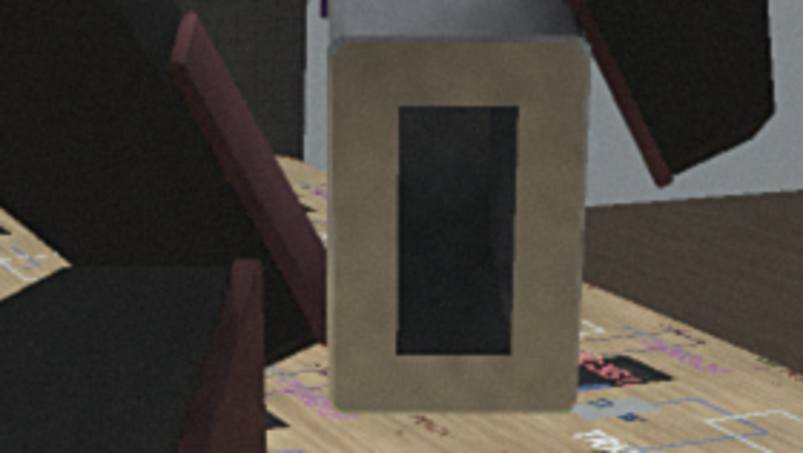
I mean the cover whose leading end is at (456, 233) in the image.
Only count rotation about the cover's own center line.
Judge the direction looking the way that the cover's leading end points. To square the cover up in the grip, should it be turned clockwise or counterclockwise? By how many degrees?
Clockwise, 27°
